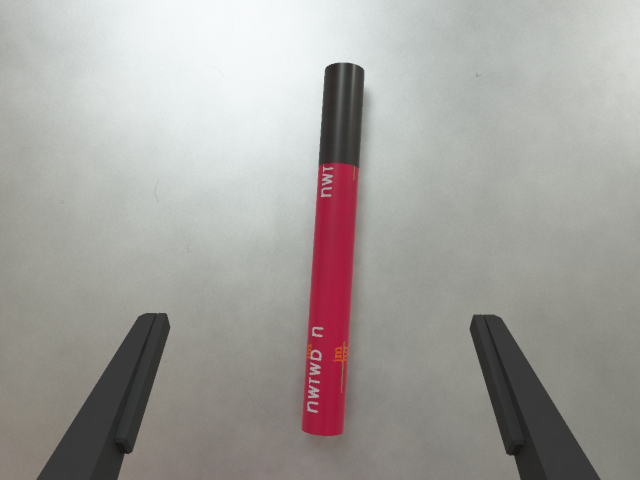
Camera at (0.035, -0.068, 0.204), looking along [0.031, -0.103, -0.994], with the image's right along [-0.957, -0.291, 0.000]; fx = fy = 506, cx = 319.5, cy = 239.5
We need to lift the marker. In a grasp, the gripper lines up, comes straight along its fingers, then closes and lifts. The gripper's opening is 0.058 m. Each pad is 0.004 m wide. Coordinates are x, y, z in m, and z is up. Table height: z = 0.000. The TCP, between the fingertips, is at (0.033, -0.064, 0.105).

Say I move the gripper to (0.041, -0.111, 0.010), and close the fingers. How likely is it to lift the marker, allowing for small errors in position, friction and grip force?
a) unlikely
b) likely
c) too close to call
c

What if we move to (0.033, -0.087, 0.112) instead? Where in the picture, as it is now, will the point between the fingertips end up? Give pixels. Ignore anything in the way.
(360, 198)

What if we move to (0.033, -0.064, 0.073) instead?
(319, 313)
